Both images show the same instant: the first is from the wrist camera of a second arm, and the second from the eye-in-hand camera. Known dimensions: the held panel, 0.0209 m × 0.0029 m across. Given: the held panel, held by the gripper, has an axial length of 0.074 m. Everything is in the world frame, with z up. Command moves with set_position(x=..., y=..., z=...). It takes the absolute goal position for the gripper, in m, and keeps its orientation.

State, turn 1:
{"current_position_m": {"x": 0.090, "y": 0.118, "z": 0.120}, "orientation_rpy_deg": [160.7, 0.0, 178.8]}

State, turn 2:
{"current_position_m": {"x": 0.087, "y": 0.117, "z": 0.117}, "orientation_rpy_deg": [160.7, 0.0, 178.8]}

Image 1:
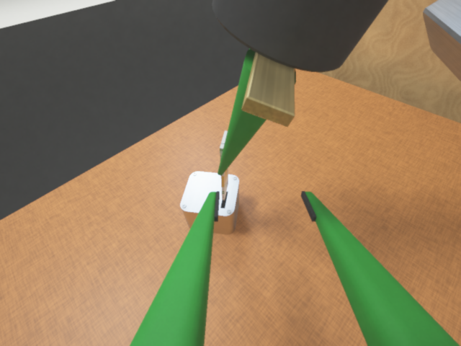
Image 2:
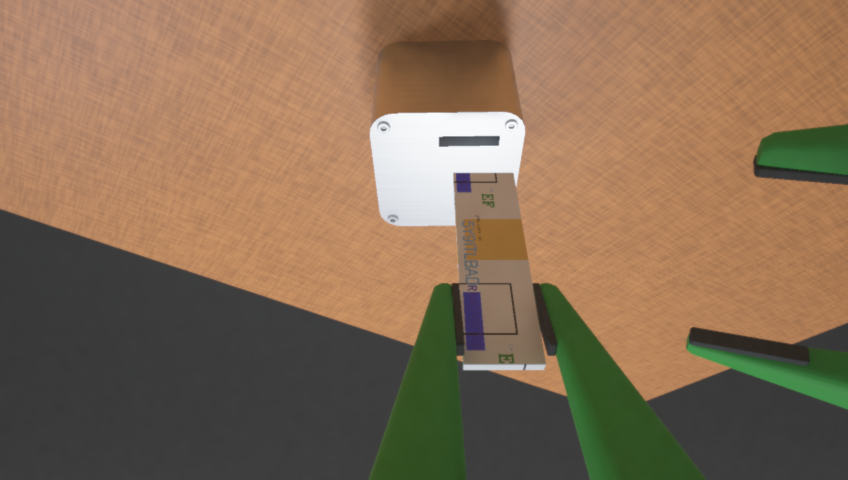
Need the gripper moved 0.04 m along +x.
set_position(x=0.127, y=0.117, z=0.117)
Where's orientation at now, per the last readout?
[160.7, 0.0, 178.8]
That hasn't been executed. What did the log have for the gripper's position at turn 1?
{"x": 0.090, "y": 0.118, "z": 0.120}
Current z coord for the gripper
0.117 m
